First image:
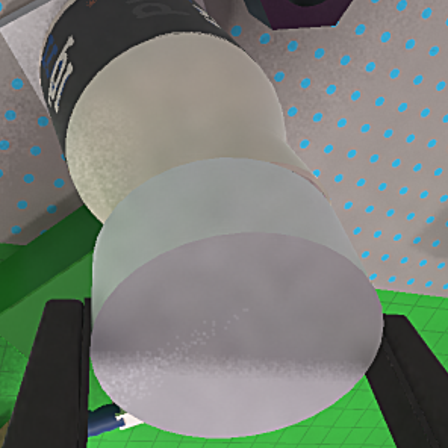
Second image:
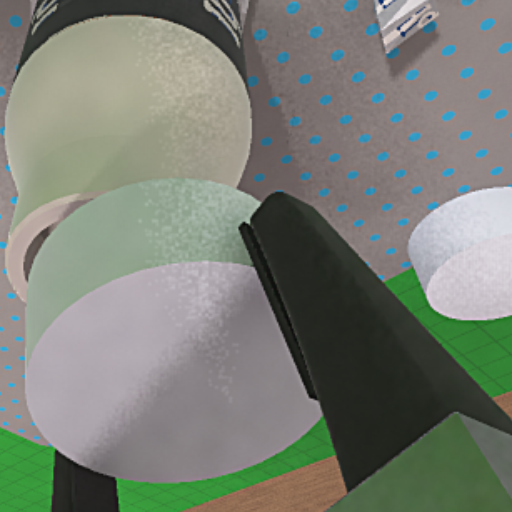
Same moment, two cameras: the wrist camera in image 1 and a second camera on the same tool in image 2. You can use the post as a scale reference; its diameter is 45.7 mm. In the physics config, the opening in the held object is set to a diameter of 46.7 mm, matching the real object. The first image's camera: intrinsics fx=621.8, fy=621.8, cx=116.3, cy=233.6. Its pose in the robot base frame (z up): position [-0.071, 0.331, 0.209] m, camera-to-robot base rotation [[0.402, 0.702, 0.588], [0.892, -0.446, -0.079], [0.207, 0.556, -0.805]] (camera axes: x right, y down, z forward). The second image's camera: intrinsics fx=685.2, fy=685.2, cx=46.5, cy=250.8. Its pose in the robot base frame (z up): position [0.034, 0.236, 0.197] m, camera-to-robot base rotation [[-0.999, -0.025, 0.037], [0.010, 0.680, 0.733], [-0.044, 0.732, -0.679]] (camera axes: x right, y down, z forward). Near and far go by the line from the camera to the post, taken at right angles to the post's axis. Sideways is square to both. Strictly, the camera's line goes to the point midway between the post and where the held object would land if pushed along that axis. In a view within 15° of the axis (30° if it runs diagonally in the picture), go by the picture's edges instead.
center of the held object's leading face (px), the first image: (216, 265)
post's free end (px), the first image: (240, 250)
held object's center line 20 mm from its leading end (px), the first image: (231, 335)
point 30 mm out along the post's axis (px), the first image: (302, 350)
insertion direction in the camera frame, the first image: [-0.24, -0.62, 0.75]
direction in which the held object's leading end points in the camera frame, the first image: [-0.01, -0.59, 0.81]
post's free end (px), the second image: (112, 276)
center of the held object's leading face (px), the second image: (161, 294)
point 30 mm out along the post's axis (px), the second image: (101, 404)
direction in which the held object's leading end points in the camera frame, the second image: [-0.01, -0.59, 0.81]
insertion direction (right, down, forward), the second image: [0.13, -0.73, 0.67]
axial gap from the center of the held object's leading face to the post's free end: 9 mm
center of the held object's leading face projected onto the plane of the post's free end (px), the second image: (162, 258)
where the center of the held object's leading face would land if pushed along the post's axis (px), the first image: (200, 237)
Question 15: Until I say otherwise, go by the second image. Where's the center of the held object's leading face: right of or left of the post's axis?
right
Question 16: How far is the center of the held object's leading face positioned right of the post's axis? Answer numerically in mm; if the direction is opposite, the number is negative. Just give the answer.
10
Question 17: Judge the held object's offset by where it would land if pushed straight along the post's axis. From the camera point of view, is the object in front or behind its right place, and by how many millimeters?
In front, 6 mm
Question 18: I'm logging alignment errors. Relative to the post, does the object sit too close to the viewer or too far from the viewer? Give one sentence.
It sits too close to the viewer.
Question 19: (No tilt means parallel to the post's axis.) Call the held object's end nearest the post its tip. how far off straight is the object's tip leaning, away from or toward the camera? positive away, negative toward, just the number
+11°
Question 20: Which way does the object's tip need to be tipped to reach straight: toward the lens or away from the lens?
Toward the lens, by 11°.
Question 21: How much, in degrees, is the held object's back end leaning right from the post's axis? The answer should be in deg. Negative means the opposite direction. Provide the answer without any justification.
9
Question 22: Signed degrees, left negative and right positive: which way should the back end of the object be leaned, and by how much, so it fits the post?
-9°
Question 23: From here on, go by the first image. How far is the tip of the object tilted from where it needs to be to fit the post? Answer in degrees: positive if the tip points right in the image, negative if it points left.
+10°
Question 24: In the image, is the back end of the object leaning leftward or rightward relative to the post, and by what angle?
Leftward, 10°
